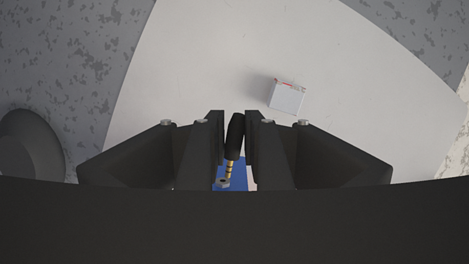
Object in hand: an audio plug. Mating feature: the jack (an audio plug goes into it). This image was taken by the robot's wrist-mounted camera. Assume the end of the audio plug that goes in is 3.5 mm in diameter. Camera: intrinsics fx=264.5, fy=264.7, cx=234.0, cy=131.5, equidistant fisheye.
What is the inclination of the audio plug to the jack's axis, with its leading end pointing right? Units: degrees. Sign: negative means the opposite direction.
-7
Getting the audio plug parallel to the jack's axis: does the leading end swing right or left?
Right
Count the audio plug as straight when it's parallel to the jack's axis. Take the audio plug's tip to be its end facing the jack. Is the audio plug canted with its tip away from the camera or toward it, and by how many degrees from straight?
Tip away from the camera, 5°
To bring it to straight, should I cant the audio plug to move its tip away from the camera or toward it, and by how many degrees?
Tip toward the camera, 5°
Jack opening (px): [222, 180]
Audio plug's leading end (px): [227, 177]
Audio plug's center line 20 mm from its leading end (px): [232, 147]
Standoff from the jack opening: 3 mm
